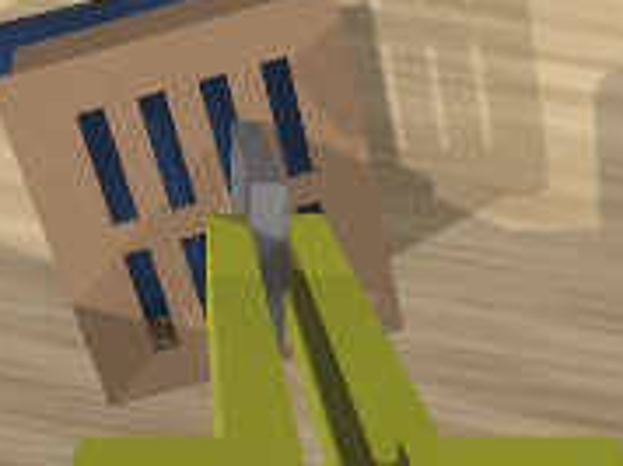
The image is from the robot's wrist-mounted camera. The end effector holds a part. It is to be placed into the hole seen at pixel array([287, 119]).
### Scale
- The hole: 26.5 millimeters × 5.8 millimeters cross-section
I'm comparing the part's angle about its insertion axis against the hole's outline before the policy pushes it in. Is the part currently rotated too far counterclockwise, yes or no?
No.
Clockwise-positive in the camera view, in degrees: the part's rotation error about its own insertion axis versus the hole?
15°
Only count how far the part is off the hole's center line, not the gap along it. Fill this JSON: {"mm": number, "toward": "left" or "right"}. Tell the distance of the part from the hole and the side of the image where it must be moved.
{"mm": 13, "toward": "right"}
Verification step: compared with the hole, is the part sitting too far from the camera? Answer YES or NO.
YES
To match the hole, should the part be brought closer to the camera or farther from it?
Closer
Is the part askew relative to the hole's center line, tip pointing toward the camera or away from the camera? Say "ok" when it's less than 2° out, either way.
Away
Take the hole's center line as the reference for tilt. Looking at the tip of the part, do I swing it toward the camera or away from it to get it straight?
Toward
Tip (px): (245, 186)
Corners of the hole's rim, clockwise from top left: (259, 63), (287, 55), (314, 172), (287, 180)
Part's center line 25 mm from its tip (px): (252, 216)
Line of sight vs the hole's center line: 24°
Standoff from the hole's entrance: 9 mm
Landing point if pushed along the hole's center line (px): (239, 168)
